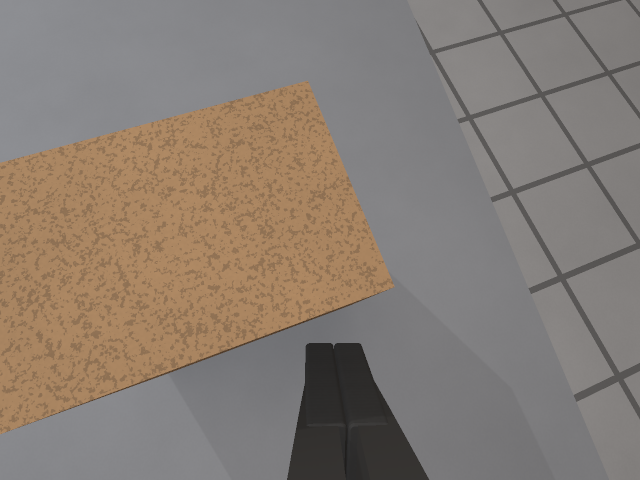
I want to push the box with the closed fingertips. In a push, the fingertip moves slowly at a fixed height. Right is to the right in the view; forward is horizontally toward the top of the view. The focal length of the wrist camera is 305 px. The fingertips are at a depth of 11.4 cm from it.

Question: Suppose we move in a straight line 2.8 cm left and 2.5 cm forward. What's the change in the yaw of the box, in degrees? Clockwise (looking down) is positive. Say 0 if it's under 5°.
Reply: 0

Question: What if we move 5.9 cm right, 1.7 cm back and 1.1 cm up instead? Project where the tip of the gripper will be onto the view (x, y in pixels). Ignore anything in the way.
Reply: (514, 424)

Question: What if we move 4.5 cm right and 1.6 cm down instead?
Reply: (433, 360)
